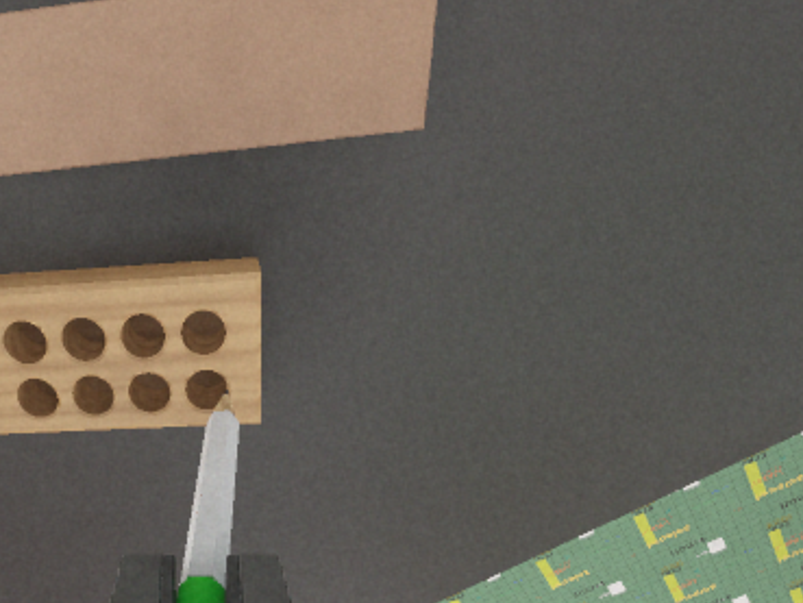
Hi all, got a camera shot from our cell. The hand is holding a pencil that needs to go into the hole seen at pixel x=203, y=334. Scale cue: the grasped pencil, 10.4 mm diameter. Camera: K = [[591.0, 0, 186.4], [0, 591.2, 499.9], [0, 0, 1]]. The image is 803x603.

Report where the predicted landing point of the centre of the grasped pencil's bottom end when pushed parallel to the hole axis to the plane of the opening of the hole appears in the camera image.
(226, 388)
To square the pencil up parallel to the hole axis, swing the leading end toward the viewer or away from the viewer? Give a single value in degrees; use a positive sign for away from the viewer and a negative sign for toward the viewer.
2.7
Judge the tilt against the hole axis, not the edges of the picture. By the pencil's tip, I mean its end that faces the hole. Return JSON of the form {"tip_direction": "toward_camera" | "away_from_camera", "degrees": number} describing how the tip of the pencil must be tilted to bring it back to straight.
{"tip_direction": "away_from_camera", "degrees": 2.7}
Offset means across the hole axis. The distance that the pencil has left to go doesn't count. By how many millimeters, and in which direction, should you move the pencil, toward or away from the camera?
19.2 mm toward the camera
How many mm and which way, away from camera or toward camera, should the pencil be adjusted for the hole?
19.2 mm toward the camera.
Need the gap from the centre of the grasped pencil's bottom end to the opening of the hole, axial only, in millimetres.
2.0 mm
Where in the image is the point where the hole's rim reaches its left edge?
(180, 333)
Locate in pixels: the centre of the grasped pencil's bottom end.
(226, 390)
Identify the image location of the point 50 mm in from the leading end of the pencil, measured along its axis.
(217, 469)
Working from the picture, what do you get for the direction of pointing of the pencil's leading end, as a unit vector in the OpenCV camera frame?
[0.11, -0.59, 0.80]
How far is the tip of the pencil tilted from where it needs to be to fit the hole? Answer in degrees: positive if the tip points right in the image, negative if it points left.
+3.3°
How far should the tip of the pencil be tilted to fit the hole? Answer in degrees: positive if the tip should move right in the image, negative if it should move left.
-3.3°
